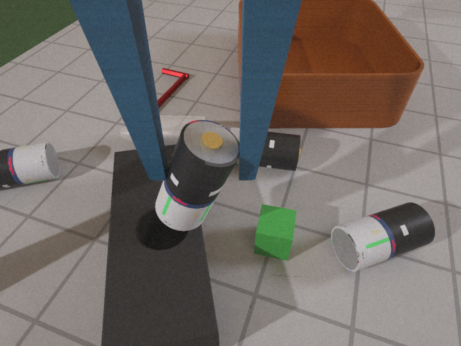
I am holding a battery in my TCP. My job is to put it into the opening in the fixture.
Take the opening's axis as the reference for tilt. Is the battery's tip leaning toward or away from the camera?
It's leaning away from the camera.
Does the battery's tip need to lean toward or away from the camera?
It needs to lean toward the camera.
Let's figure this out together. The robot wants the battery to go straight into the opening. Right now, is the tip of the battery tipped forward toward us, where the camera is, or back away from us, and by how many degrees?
Back away from us, 8 degrees.
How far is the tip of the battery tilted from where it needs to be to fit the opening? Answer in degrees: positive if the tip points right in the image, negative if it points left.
-20°
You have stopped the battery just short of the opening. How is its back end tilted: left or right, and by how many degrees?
Right, 20°
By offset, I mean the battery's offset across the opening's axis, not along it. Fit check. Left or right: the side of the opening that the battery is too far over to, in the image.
Right
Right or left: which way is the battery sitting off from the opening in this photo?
right
